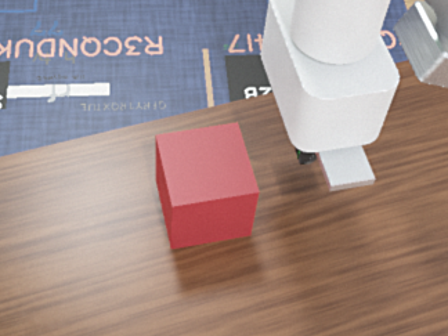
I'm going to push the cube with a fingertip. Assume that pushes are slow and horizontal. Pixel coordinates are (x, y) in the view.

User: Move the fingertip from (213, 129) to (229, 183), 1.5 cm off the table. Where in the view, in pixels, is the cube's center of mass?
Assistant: (204, 186)

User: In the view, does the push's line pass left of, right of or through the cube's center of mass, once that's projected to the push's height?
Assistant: Right of it

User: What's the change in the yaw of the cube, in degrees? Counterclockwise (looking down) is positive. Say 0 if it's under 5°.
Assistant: -46
